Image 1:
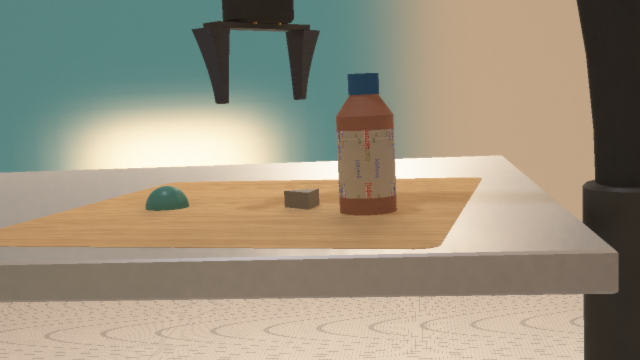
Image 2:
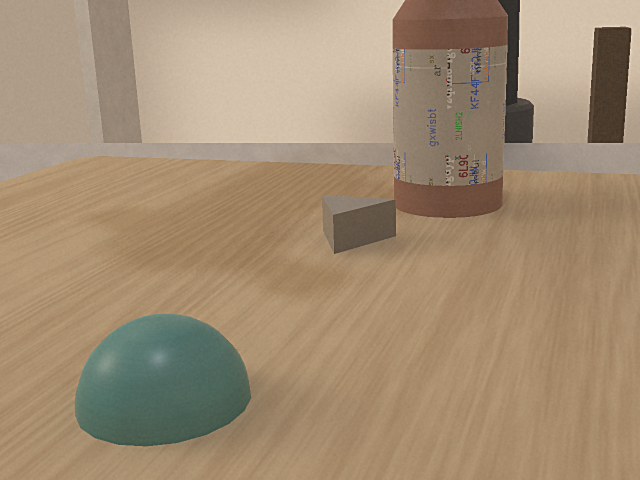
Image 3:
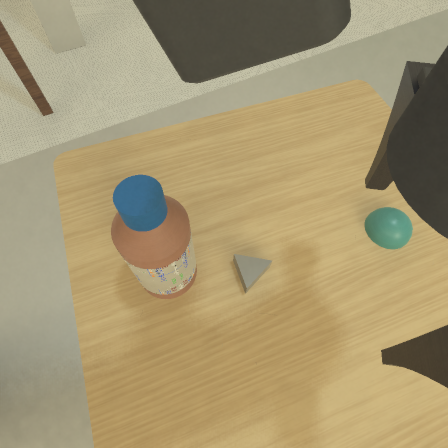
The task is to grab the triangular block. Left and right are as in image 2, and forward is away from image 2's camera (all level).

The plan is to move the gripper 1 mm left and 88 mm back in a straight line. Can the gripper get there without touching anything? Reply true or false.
true
